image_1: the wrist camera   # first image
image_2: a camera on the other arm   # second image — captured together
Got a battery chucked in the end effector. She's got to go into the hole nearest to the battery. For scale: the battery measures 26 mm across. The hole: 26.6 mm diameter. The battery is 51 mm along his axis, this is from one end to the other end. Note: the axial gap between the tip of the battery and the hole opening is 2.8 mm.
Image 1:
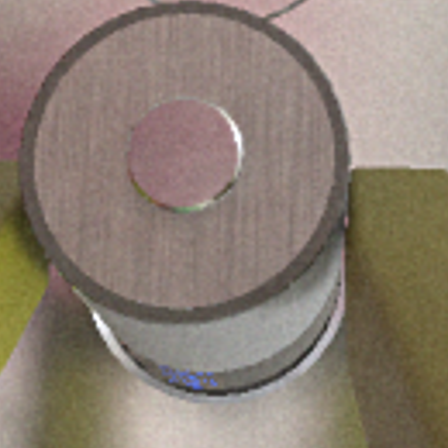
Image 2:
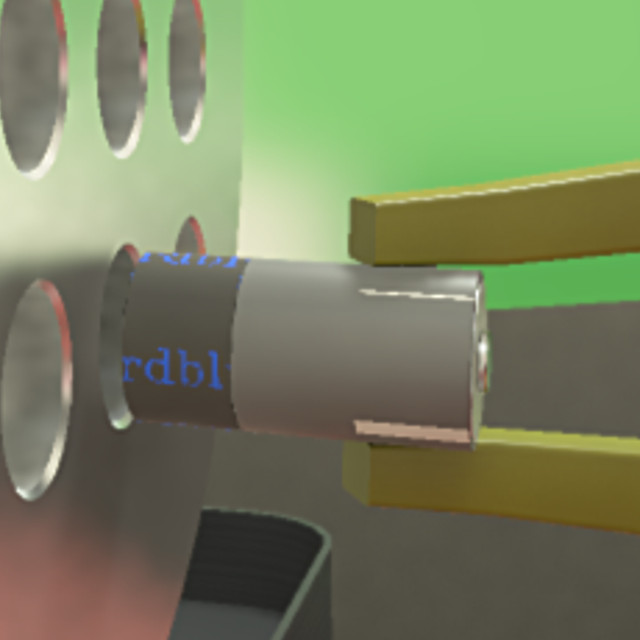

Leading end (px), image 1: [218, 264]
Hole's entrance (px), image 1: [219, 268]
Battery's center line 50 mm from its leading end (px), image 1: [184, 156]
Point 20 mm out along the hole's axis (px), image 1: [213, 236]
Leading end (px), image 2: [143, 336]
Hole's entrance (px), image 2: [125, 335]
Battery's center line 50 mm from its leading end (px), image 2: [479, 360]
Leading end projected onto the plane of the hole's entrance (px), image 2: [125, 335]
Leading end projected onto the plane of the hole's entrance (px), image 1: [219, 268]

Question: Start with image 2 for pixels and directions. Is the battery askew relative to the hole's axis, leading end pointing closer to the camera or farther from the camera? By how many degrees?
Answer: 0°

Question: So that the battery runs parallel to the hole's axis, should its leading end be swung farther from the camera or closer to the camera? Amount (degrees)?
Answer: 0°

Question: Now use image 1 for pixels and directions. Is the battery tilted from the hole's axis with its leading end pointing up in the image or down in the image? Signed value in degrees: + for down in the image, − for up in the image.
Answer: 0

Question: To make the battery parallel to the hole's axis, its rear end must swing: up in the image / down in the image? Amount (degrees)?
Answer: 0°

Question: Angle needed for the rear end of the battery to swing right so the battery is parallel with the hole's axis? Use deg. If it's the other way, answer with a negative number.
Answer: 1

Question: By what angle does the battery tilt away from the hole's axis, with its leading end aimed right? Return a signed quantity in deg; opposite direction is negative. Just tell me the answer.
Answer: 1
